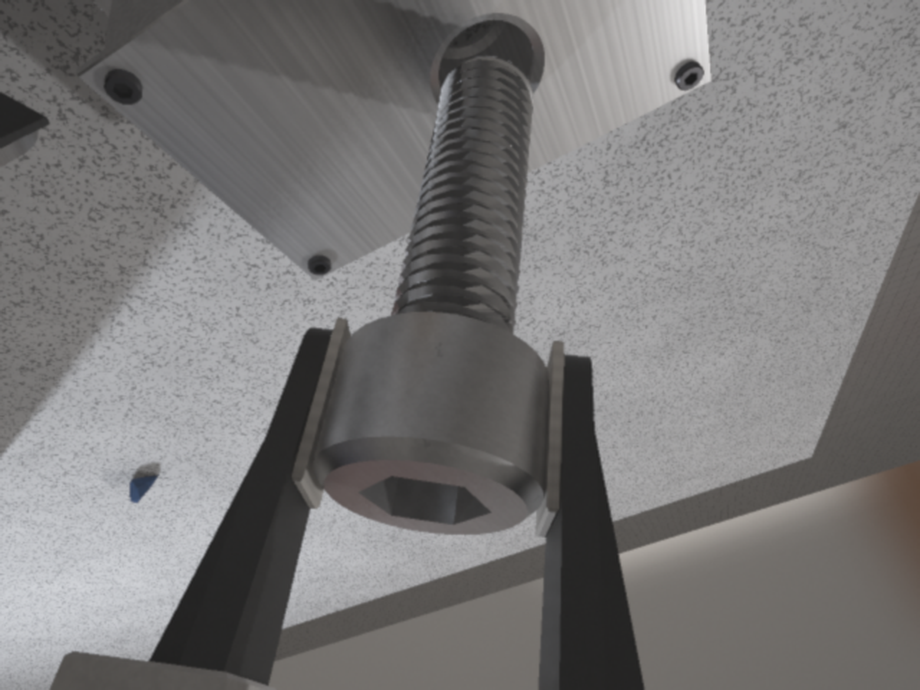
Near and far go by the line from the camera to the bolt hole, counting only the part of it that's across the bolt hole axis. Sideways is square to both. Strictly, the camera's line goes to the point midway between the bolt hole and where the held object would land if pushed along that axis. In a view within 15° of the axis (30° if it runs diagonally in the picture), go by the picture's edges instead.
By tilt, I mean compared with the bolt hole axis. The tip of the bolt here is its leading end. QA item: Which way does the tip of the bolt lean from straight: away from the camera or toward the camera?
The tip leans 8.2° away from the camera.
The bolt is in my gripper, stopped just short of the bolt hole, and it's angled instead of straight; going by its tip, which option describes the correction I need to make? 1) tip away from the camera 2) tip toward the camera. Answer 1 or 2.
2
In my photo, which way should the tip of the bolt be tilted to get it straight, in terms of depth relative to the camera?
Toward the camera
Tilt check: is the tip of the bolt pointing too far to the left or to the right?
right
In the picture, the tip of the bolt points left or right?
right
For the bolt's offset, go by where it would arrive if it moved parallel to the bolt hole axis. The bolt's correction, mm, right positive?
2.0 mm
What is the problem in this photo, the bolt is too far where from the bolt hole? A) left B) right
A
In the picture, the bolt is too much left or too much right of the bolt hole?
Too much left
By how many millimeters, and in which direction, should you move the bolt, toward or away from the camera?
2.4 mm toward the camera
